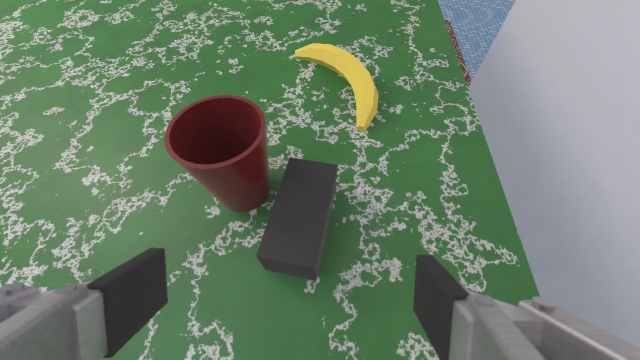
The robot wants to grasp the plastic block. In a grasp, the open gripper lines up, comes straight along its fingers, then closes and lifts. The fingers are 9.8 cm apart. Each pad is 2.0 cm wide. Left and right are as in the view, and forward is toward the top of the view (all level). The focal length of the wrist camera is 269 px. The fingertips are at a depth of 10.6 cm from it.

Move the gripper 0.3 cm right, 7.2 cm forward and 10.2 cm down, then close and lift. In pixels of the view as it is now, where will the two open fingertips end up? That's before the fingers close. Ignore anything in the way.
(253, 217) and (367, 220)

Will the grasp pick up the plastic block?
Yes

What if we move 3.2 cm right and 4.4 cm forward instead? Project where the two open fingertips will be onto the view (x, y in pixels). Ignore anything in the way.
(259, 181) and (462, 185)

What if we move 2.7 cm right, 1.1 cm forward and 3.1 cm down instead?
(254, 267) and (445, 272)

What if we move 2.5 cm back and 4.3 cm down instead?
(194, 351) and (398, 358)

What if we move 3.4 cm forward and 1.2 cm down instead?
(199, 212) and (394, 216)
